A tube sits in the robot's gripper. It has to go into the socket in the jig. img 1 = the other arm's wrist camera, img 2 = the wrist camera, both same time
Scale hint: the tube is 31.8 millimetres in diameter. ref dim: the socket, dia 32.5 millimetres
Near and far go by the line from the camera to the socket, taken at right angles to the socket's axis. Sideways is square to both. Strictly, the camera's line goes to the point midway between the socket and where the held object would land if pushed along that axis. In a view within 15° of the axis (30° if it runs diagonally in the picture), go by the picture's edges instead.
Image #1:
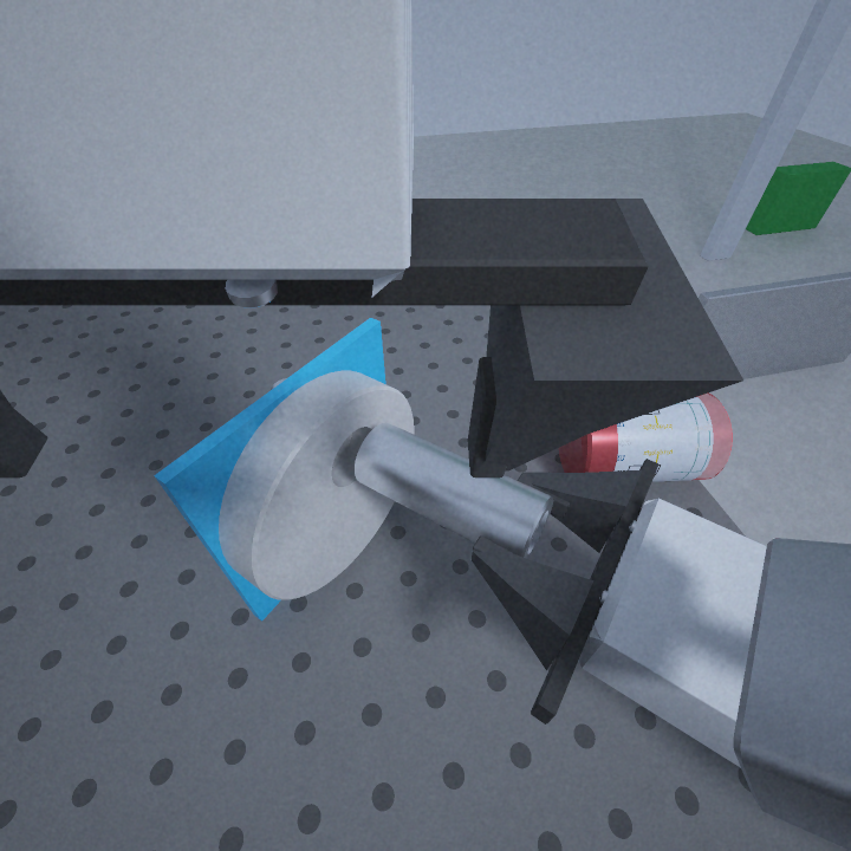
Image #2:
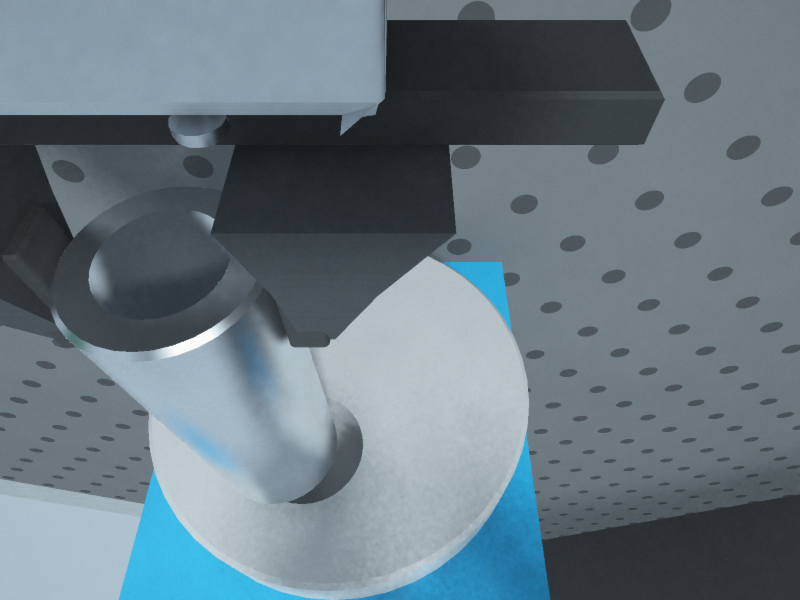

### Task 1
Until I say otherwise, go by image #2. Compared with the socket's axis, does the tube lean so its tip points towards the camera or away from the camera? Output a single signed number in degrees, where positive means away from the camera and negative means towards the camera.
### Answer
+1.3
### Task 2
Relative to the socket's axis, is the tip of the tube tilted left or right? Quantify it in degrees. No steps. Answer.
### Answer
Right, 1.7 degrees
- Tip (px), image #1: [375, 453]
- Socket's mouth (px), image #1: [354, 457]
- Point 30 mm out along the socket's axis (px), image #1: [404, 484]
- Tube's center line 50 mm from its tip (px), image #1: [465, 497]
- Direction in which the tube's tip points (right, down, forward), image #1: [-0.84, -0.37, 0.40]
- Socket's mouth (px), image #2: [307, 446]
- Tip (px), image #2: [280, 444]
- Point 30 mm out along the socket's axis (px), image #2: [290, 404]
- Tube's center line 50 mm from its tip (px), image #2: [228, 364]
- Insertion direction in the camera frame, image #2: [0.00, 0.58, 0.82]
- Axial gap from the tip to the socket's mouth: 0.83 cm
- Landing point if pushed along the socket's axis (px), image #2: [285, 454]
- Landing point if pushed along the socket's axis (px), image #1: [362, 446]
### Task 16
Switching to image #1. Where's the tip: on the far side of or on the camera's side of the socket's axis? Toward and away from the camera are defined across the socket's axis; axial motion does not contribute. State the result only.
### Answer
Far side
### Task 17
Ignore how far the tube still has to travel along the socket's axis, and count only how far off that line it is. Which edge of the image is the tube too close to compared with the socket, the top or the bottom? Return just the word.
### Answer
top
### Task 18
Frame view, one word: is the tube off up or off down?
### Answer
up
